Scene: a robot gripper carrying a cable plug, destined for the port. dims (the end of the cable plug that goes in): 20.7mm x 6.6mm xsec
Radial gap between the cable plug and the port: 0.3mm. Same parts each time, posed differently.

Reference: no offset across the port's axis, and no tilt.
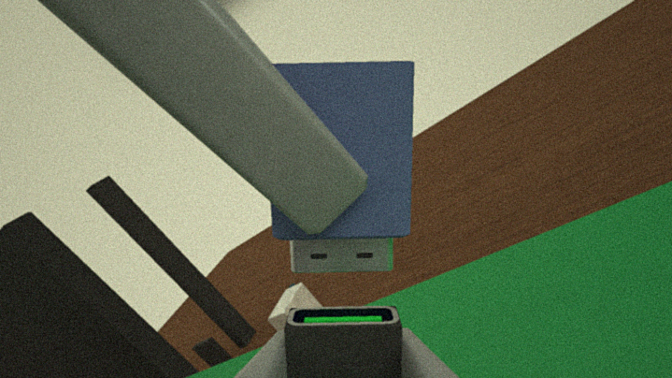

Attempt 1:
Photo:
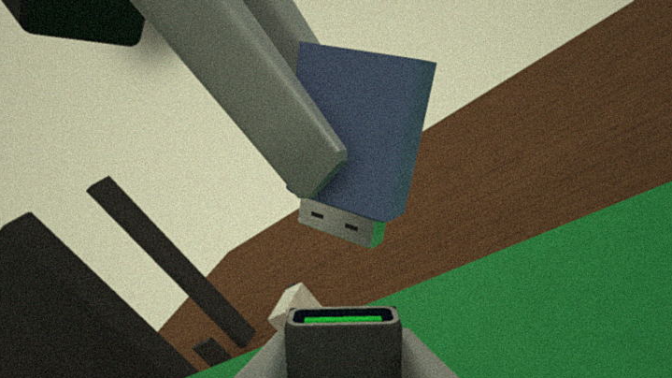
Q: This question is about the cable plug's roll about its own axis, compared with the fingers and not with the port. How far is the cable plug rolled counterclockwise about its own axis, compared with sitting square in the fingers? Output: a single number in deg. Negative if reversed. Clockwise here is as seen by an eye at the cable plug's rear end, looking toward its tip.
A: 4.3
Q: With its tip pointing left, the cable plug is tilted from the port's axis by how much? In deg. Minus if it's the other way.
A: 9.1
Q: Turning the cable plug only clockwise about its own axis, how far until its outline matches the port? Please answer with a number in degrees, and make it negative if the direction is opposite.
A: -30.5
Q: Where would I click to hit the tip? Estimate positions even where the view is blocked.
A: [339, 231]
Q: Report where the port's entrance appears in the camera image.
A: [342, 315]
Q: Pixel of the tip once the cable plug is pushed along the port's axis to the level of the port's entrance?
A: [340, 293]
